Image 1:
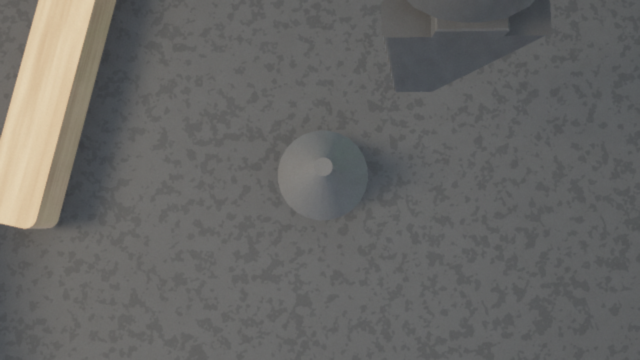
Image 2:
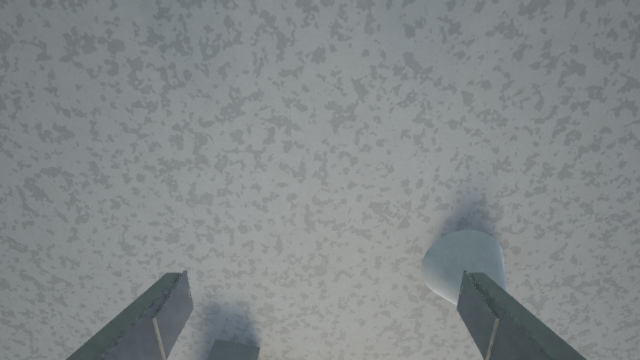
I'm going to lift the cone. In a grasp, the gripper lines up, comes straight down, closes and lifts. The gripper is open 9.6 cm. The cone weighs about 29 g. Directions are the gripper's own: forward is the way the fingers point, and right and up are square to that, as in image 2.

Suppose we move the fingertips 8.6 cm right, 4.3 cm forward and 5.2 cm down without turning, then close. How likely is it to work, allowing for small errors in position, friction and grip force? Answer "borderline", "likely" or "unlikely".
borderline

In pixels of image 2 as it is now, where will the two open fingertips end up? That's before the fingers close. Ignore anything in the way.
[393, 313] and [570, 314]

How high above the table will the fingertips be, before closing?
2.5 cm

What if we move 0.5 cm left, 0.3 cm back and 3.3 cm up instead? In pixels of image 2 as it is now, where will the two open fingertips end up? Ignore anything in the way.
[154, 210] and [463, 209]

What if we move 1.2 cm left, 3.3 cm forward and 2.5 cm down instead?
[202, 284] and [399, 285]

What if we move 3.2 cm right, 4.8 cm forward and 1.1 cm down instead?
[293, 243] and [479, 243]

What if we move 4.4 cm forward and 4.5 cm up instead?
[215, 138] and [433, 137]

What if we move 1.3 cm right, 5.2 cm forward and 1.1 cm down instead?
[257, 239] and [439, 239]

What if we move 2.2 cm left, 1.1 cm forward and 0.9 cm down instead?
[151, 288] and [388, 288]
